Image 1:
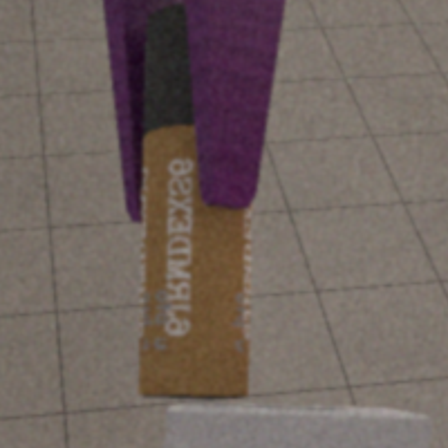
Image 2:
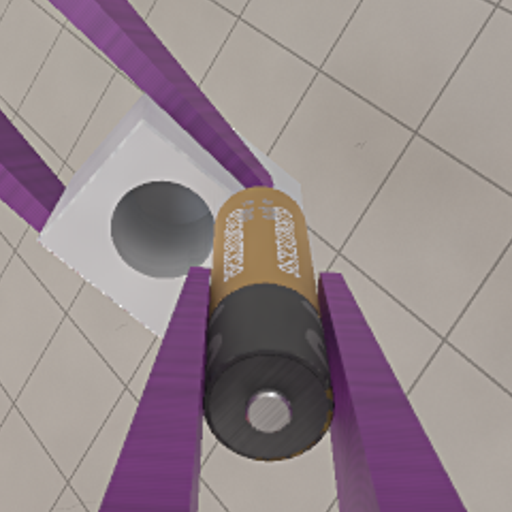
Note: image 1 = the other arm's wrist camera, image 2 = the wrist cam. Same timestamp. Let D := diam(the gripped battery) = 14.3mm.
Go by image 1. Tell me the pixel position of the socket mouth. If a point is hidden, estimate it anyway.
(278, 407)
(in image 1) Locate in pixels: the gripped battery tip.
(193, 398)
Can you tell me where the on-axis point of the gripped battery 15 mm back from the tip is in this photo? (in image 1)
(195, 282)
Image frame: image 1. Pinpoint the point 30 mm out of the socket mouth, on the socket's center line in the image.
(285, 155)
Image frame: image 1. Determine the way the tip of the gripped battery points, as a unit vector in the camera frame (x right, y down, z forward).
[-0.02, 1.00, -0.08]
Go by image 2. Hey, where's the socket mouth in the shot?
(162, 230)
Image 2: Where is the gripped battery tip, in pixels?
(260, 228)
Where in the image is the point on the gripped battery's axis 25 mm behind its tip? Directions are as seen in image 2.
(263, 301)
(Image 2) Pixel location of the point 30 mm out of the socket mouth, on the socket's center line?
(139, 319)
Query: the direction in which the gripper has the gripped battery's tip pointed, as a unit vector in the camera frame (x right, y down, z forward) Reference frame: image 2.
[0.07, -0.31, 0.95]
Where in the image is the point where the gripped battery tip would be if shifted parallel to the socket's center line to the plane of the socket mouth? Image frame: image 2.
(260, 227)
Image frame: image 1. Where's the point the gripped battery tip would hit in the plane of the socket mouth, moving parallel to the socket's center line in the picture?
(193, 402)
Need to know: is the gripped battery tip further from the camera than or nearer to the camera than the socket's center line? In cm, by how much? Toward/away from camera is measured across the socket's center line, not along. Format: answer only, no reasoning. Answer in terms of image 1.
1.13 cm further
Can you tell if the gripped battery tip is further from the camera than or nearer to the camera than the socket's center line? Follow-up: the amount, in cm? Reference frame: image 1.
1.13 cm further
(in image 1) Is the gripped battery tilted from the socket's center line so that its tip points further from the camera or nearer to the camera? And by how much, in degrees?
1° nearer
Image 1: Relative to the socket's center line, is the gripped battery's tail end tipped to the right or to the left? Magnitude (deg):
1° left
